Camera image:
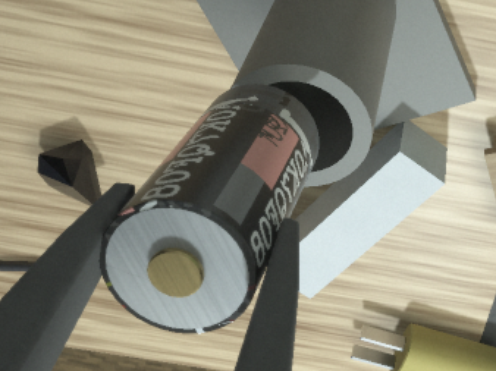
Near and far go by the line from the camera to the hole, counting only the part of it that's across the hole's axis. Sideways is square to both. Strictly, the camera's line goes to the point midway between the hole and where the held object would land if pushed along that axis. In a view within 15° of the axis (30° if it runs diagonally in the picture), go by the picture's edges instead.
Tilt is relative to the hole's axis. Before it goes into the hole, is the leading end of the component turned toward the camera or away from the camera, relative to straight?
away

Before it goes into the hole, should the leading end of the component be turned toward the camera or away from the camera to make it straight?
toward

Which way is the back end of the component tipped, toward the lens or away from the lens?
Toward the lens

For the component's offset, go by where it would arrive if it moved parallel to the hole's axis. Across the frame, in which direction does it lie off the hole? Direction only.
left

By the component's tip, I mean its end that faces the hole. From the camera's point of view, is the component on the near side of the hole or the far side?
The near side.

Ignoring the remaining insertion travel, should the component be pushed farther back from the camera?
Yes.

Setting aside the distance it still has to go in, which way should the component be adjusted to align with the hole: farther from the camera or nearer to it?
Farther

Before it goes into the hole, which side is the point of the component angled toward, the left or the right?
It's angled toward the right.
